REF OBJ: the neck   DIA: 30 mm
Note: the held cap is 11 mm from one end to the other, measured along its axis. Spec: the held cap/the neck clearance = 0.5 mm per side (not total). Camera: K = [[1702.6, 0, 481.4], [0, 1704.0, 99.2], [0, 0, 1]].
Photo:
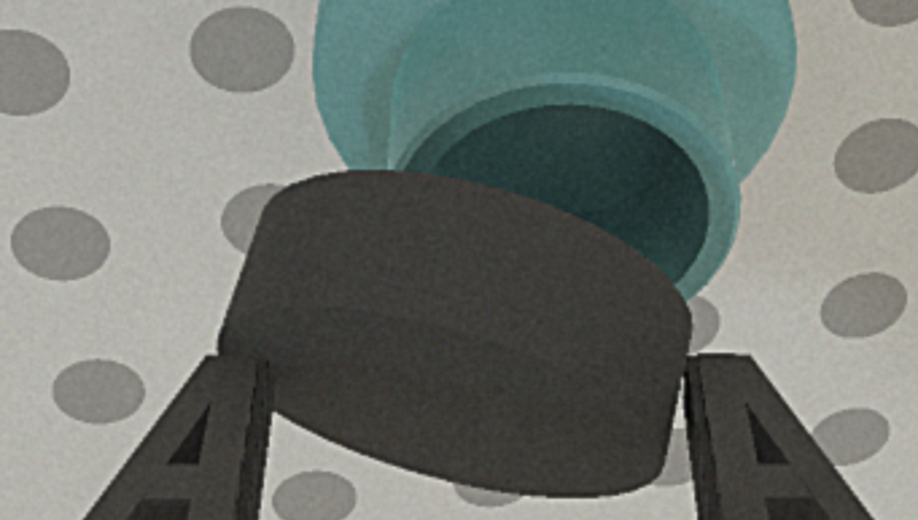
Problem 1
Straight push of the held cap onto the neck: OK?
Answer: Not yet. Tilt the held cap's rear end 15° right and 23° toward the camera, pivoting on its leading end. Move the held cap 7.4 mm right and 1.2 mm away from the camera. Then slide it straight on.
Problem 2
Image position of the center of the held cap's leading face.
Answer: (474, 280)
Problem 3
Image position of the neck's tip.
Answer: (563, 221)
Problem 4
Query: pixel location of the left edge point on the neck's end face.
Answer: (392, 226)
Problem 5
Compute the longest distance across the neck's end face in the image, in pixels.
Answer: 342 px
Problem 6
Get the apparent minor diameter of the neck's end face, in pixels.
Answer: 259 px
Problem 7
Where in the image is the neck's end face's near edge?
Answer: (561, 83)
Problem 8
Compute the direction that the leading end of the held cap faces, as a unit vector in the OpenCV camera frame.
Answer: [0.25, -0.84, 0.48]
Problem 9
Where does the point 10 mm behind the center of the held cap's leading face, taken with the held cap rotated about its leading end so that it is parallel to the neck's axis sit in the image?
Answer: (474, 371)
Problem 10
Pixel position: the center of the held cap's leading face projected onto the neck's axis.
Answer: (567, 288)
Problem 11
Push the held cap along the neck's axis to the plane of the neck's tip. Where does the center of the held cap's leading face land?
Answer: (474, 213)
